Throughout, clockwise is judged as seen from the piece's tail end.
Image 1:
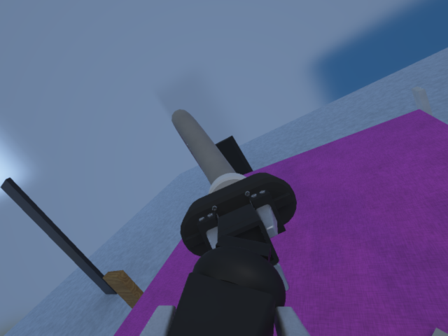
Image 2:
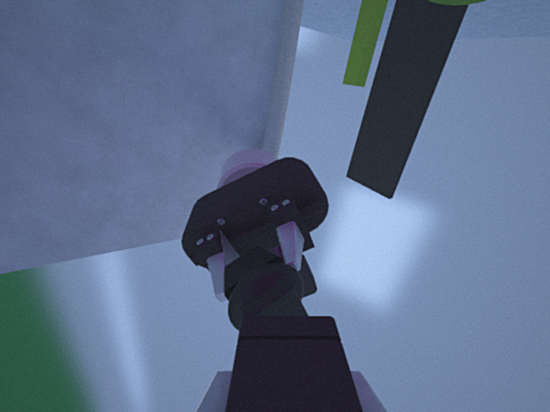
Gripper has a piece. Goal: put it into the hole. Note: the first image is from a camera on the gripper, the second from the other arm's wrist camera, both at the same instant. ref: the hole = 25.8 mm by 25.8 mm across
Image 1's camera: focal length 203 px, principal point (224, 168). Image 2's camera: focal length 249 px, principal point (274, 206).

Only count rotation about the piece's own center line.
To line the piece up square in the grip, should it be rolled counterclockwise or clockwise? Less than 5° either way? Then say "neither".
neither
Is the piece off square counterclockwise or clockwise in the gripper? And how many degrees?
Counterclockwise, 3°
